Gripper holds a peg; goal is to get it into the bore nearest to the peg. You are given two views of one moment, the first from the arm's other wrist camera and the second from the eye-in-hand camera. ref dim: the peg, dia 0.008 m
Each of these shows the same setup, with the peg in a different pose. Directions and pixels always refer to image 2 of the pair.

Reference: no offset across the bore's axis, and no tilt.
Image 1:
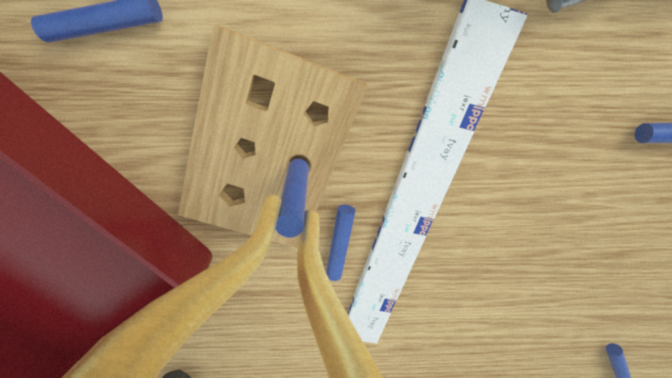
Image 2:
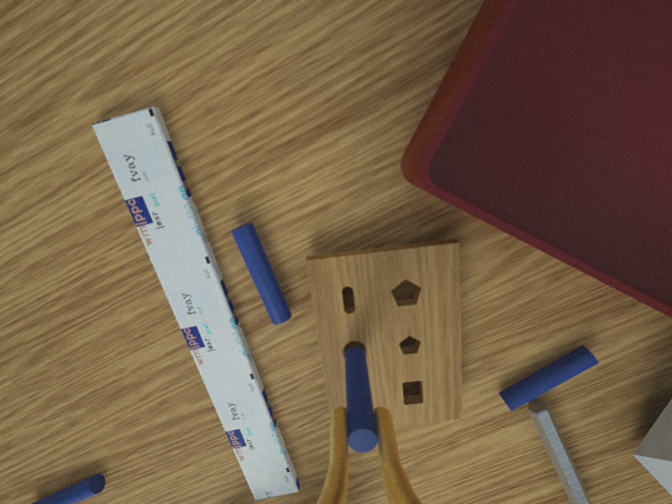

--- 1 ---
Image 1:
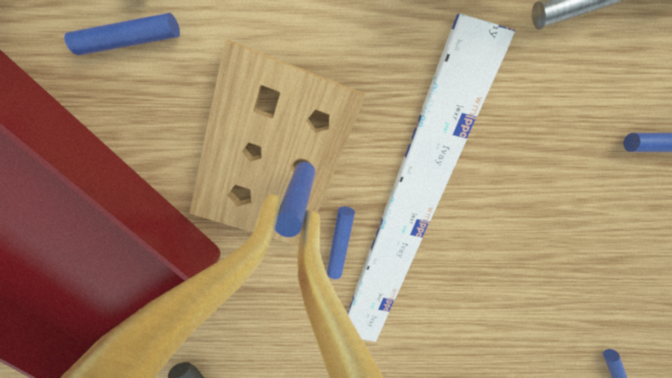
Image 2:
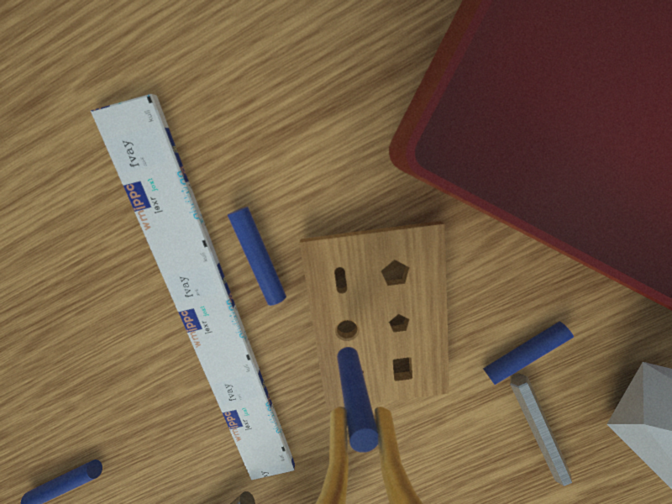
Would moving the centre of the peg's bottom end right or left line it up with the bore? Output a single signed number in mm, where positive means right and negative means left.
+1
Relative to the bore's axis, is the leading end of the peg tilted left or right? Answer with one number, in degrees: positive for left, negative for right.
+3
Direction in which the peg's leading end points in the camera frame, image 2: [-0.09, -0.30, 0.95]

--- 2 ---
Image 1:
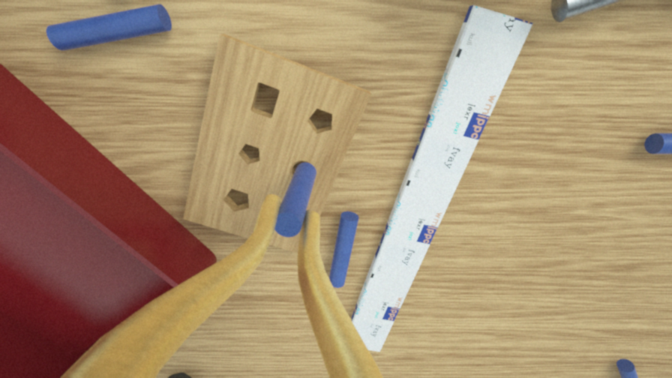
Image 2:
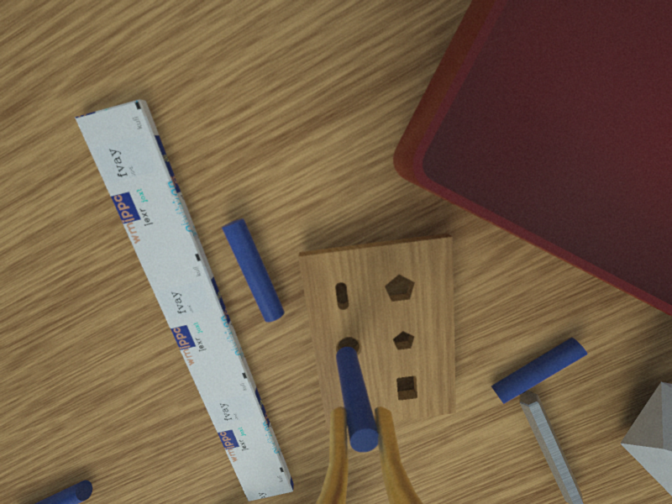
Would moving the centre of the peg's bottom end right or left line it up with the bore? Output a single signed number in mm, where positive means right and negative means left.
+1
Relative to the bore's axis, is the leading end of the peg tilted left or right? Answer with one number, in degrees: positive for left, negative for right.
+4
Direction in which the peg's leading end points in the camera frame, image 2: [-0.10, -0.30, 0.95]
